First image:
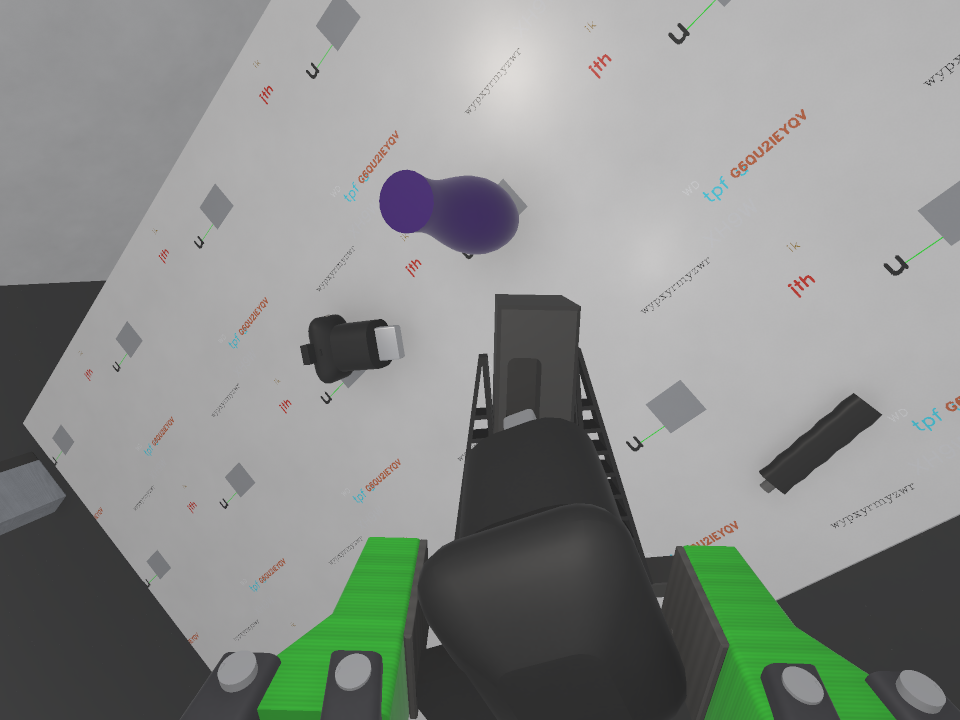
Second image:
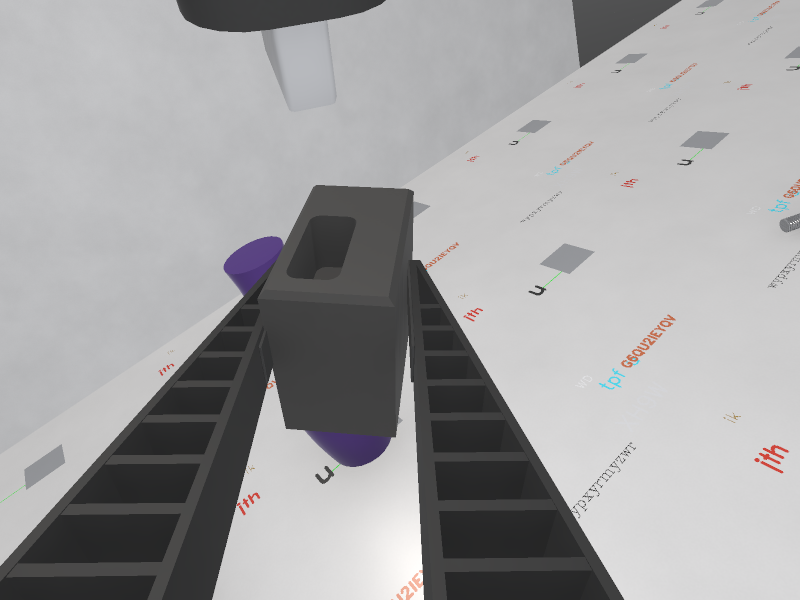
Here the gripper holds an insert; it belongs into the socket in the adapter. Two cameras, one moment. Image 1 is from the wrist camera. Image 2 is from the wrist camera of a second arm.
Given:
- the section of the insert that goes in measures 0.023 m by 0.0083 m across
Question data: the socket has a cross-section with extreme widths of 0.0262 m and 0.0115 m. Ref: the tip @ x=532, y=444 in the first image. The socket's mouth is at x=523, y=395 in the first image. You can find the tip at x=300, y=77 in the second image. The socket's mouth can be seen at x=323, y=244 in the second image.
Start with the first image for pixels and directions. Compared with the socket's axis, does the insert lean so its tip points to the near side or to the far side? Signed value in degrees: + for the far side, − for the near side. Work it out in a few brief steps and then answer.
Tip at x=532, y=444
50 mm back along its center line: x=554, y=605
If it were straight, that would be at x=559, y=558
The difference has a component of 49.4 px to the far side
At about 5.04 px/mm, that's 49.4 / 5.04 = 9.8 mm
Its back end leans asin(9.8 / 50) = 11° that way, so its tip points to the near side
So: -11

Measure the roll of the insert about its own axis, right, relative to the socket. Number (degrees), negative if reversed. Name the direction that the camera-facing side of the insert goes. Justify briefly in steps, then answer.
Across its tip, its midline runs from x=518, y=449 to x=546, y=440
Matched to the socket, that would run from x=517, y=444 to x=546, y=445
So it's rolled about 24° left
So: -24

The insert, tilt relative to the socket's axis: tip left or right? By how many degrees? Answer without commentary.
3° right

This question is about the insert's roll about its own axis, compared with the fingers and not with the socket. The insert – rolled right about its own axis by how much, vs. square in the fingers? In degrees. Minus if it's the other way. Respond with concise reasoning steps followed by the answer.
Across its tip, its midline runs from x=518, y=449 to x=546, y=440
Square in the fingers, that would run from x=517, y=444 to x=546, y=445
So it's rolled about 24° left
So: -24
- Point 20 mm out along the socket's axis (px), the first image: x=528, y=414
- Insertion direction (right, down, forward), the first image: [0.01, -0.22, 0.98]
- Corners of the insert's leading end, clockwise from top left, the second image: x=267, y=54, x=308, y=47, x=337, y=103, x=290, y=112
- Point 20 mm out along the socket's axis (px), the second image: x=314, y=160
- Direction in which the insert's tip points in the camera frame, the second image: [0.03, 0.64, 0.77]
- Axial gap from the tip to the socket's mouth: 36.8 mm
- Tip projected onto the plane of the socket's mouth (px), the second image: x=320, y=251
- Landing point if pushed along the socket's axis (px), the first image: x=522, y=403

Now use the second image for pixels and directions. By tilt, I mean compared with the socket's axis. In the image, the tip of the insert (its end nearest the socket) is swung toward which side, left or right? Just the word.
right

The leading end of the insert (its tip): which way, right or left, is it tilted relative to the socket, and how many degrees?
Right, 3°

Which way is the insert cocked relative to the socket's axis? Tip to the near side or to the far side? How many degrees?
11° to the far side

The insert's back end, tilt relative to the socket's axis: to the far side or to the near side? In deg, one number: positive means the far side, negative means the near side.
-11
